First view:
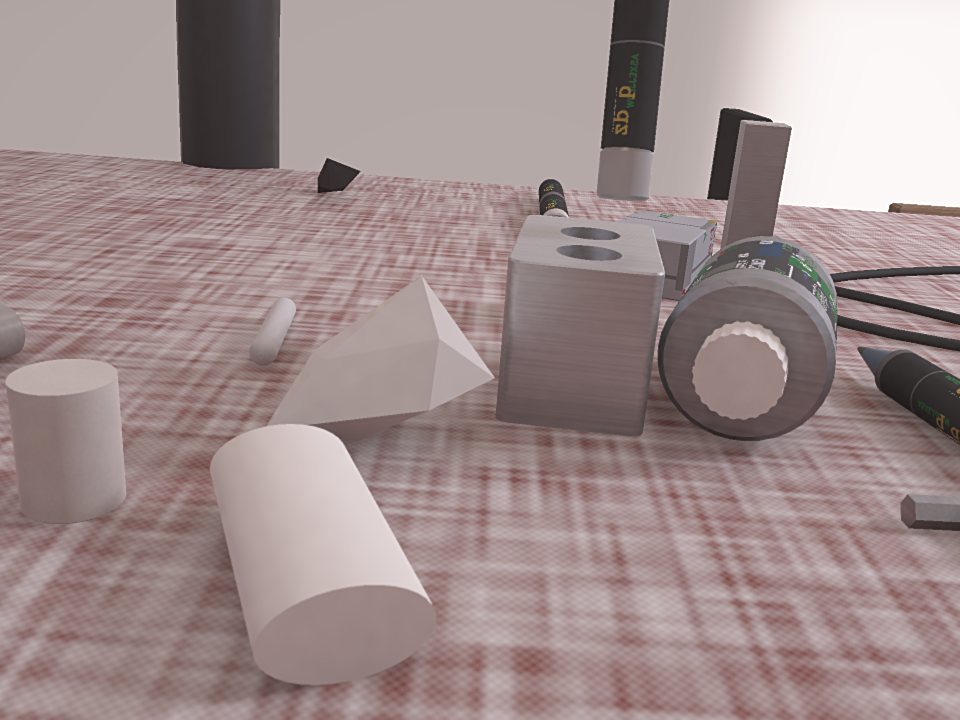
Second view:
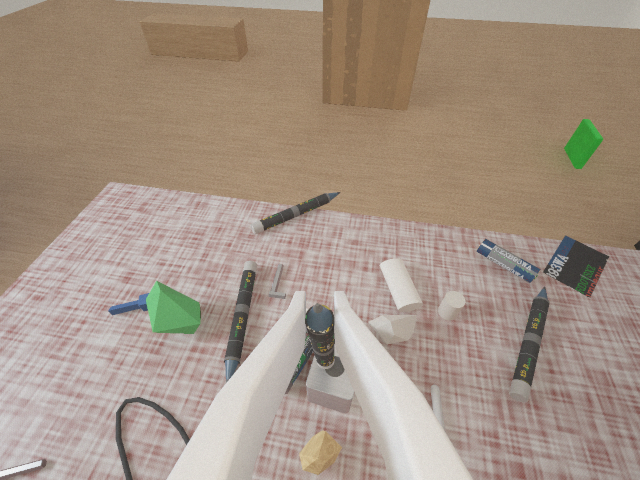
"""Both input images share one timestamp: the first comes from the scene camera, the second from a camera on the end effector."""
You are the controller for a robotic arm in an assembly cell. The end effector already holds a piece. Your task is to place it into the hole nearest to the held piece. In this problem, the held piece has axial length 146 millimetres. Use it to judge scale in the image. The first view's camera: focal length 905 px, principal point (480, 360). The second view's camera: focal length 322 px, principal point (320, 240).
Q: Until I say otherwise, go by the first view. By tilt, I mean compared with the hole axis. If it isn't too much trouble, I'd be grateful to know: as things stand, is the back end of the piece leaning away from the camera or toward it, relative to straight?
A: Away

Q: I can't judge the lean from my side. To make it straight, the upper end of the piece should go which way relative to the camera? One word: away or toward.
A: toward

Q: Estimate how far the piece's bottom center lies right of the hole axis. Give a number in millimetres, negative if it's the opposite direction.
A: 8.4

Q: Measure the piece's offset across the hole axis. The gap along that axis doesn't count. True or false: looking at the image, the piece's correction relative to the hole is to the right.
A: False

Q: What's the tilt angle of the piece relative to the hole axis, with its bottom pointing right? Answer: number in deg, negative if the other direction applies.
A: 1.1
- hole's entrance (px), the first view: (590, 233)
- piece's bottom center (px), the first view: (622, 199)
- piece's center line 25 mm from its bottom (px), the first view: (630, 114)
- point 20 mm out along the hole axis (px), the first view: (597, 167)
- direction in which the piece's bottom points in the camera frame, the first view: [-0.08, 0.99, 0.15]
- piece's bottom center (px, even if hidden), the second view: (325, 359)
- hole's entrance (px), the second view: (334, 366)
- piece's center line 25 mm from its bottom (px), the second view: (324, 353)
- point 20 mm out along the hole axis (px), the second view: (335, 357)
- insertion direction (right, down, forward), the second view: [0.00, 0.65, 0.76]
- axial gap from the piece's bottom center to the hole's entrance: 11.0 mm
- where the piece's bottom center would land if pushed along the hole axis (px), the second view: (325, 364)
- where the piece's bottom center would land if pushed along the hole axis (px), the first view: (618, 235)
